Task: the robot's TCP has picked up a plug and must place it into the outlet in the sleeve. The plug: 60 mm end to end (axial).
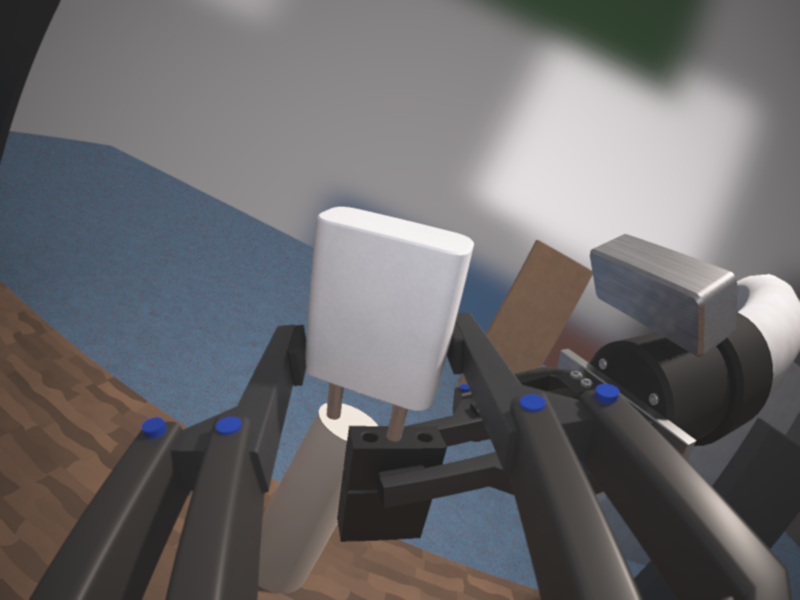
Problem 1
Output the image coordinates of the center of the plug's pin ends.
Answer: (363, 426)
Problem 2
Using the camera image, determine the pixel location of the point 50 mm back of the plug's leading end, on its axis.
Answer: (388, 268)
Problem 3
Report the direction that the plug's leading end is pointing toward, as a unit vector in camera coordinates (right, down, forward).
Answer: [-0.16, 0.89, 0.43]
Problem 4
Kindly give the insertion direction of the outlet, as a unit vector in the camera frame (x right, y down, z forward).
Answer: [-0.16, 0.94, 0.31]
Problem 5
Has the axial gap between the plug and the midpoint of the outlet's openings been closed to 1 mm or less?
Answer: no
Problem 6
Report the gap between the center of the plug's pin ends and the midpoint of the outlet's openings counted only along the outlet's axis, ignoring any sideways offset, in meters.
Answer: 0.012 m
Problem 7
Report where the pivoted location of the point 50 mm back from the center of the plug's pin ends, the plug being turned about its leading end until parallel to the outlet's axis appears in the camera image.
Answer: (389, 260)
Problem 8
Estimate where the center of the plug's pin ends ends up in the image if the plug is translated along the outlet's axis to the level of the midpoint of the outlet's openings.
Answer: (358, 457)
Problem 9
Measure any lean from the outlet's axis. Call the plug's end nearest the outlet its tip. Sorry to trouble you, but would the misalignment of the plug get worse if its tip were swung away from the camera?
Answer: Yes
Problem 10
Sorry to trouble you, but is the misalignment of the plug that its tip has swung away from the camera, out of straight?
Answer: Yes
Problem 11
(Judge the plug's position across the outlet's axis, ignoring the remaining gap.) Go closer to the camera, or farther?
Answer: Farther.
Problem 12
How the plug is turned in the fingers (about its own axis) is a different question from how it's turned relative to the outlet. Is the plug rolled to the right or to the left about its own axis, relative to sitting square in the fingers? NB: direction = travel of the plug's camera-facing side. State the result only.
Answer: left
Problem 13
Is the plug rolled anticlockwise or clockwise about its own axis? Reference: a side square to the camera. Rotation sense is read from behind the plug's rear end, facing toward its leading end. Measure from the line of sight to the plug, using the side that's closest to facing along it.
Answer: clockwise
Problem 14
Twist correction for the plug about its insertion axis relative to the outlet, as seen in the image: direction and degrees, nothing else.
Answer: counterclockwise 29°
